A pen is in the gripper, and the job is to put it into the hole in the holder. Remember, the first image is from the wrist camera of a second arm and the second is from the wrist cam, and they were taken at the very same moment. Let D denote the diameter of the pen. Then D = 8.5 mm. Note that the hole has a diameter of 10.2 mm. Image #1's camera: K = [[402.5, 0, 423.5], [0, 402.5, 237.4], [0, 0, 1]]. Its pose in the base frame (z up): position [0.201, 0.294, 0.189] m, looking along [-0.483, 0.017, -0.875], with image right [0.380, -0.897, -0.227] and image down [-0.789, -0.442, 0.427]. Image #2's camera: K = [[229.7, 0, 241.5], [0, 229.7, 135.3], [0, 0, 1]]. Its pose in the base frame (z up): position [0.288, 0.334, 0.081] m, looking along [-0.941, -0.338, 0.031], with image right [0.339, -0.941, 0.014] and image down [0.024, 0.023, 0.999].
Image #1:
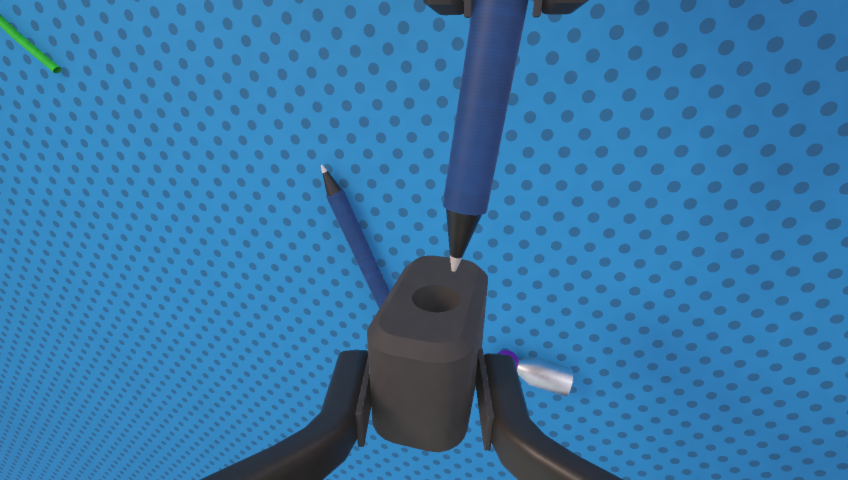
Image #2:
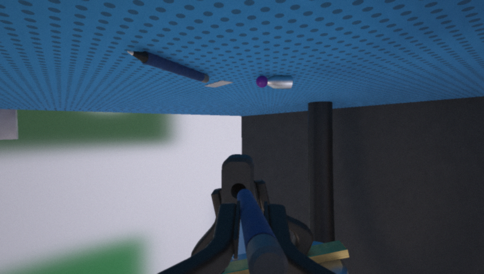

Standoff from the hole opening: 7 mm
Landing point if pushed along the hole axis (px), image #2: [243, 189]

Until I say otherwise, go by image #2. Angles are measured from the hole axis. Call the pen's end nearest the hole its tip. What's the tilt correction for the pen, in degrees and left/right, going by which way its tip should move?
6° right

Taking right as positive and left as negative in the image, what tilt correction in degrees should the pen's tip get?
6°
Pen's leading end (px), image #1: [453, 270]
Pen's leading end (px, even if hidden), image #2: [243, 192]

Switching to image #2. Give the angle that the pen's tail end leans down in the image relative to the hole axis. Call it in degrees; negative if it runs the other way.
-5

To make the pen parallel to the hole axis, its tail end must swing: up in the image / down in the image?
Down
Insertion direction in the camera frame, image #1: [-0.01, 0.91, 0.42]
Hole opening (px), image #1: [436, 297]
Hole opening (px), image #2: [238, 191]

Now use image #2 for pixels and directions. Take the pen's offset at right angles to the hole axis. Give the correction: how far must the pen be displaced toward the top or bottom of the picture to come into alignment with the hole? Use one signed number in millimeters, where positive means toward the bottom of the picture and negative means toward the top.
+1 mm

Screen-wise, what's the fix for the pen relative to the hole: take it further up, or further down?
Take it further down on the screen.
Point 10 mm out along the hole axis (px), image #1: [437, 255]
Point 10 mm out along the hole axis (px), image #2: [237, 195]
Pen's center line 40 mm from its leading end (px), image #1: [491, 55]
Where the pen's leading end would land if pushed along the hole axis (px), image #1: [452, 297]
